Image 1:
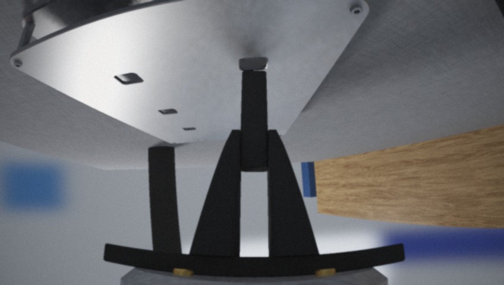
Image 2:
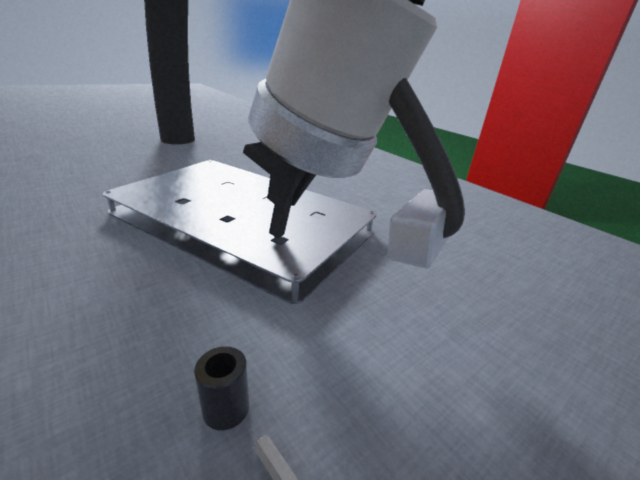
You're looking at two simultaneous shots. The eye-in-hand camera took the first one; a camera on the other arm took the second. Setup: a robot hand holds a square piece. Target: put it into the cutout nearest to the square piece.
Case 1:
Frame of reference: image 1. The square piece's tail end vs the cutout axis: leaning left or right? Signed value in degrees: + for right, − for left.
-4
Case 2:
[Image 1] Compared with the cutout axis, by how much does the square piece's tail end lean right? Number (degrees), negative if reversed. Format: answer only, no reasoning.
-4
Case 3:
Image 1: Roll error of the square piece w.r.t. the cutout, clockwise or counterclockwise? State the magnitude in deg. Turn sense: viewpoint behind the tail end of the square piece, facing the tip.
0°
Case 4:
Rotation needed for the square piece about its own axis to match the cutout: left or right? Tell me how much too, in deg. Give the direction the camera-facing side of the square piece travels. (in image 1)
0°
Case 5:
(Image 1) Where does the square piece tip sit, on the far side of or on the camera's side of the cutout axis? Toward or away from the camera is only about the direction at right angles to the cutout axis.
Far side
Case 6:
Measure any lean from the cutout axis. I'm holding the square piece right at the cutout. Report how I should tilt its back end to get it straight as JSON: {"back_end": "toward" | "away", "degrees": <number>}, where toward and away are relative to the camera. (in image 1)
{"back_end": "away", "degrees": 10}
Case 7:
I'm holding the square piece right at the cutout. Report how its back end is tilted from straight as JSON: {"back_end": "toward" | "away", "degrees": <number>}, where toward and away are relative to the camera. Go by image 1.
{"back_end": "toward", "degrees": 10}
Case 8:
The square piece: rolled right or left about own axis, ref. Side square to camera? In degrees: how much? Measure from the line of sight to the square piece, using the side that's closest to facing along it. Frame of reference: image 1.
0°
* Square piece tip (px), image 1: (254, 77)
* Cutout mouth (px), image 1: (253, 64)
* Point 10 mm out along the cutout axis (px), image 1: (254, 86)
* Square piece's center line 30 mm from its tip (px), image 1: (254, 145)
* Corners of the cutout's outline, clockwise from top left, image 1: (238, 58), (267, 57), (266, 69), (240, 71)
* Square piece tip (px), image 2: (276, 233)
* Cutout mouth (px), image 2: (279, 240)
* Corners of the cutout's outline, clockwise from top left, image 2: (269, 240), (278, 234), (289, 239), (280, 245)
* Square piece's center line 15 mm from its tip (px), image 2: (280, 217)
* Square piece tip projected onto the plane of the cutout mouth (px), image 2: (276, 238)
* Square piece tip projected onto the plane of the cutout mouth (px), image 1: (253, 67)
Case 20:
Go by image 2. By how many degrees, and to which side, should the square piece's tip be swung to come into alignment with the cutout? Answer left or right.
10 degrees, right
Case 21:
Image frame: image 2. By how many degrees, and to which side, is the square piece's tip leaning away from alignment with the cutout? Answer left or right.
10 degrees, left
